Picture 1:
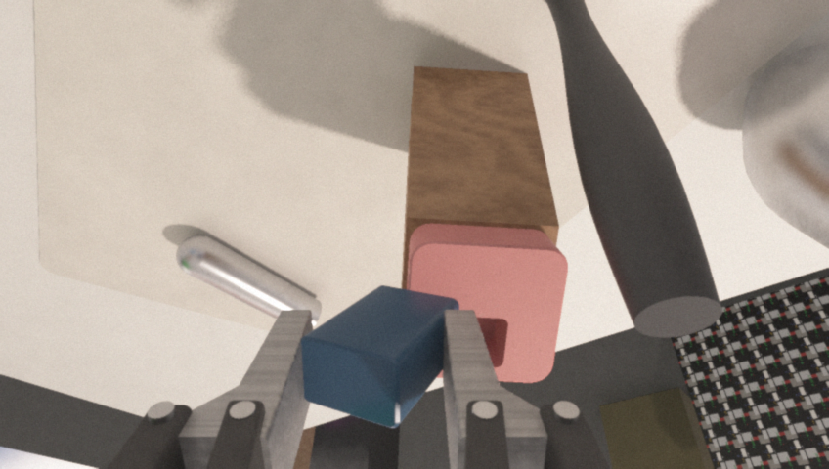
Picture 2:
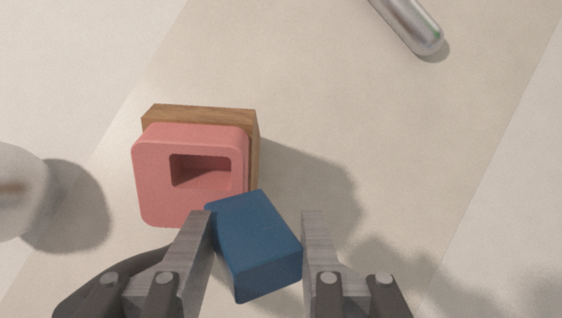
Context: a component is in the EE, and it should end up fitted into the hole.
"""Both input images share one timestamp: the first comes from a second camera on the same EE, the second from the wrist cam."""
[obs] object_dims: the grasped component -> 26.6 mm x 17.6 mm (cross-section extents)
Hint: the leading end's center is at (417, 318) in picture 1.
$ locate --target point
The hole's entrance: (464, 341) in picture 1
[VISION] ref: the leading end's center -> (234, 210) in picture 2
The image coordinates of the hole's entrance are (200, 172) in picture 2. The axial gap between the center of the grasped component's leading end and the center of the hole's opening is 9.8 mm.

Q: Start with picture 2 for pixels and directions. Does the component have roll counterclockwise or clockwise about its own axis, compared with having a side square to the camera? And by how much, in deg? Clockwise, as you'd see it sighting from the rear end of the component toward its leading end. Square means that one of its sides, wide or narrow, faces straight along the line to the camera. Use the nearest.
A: clockwise, 18 deg

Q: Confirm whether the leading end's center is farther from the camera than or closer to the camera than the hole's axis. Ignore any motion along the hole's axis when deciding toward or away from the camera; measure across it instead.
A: farther

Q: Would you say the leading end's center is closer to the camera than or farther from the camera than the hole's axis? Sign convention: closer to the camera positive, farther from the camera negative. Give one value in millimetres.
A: -7.8

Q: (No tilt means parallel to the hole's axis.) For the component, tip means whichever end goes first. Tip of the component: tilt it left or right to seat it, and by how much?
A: Right by 25°

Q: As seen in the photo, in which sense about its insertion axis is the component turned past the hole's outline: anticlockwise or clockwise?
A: anticlockwise
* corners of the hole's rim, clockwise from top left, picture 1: (424, 314), (509, 318), (502, 368), (421, 363)
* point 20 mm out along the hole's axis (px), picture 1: (472, 376)
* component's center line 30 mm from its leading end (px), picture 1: (365, 364)
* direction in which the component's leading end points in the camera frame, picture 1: [0.43, -0.21, 0.88]
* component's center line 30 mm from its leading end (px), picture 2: (261, 259)
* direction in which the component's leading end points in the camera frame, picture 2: [-0.43, -0.46, 0.78]
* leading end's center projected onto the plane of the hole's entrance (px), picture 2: (237, 197)
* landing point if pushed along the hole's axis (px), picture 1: (416, 304)

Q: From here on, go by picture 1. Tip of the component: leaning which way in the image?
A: Right

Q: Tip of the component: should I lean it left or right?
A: Left.

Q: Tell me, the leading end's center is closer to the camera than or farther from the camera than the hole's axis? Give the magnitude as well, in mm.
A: closer, 15.1 mm
